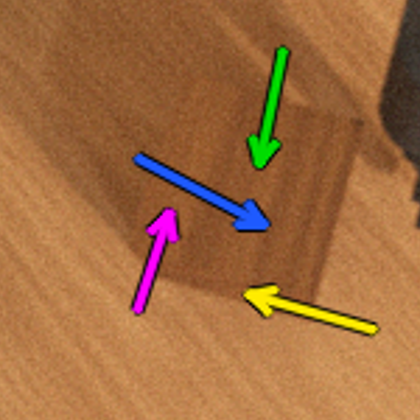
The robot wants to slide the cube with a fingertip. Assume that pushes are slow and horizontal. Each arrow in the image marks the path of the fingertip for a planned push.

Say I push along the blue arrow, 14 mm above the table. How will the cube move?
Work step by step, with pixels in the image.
The push goes from (138, 158) to (263, 224).
In the image, it goes mostly right.
The center of mass is at (252, 206). Projected to the push's height, it's at (254, 217).
The push's line passes through the center of mass.
Pushing right, through the center of mass, slides it with almost no turn.
Answer: It slides along with almost no turn.
